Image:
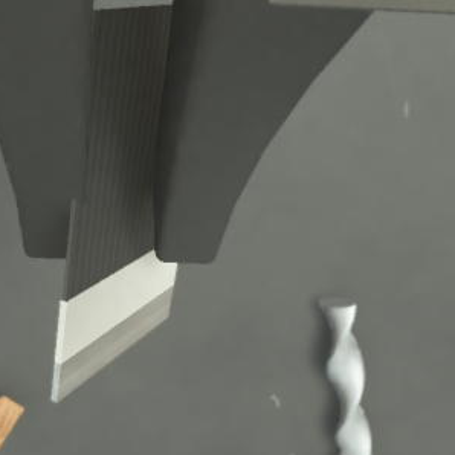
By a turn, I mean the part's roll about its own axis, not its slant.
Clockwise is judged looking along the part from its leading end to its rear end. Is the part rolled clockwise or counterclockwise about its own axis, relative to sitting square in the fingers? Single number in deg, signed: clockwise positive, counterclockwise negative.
-29

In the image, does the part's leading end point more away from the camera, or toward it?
away

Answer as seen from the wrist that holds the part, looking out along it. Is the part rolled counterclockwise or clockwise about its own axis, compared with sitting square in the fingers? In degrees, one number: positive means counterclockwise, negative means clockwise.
-29

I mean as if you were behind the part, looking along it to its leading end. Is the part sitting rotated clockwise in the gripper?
yes

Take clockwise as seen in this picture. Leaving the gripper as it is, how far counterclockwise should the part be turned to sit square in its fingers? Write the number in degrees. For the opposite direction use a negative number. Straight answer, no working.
+29
